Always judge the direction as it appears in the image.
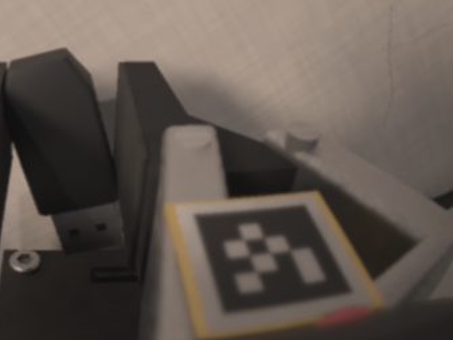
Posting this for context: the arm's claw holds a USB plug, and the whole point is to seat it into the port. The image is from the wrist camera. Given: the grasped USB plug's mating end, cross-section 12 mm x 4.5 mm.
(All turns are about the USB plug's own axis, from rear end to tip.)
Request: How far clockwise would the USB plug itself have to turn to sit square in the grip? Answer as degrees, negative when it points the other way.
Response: 0
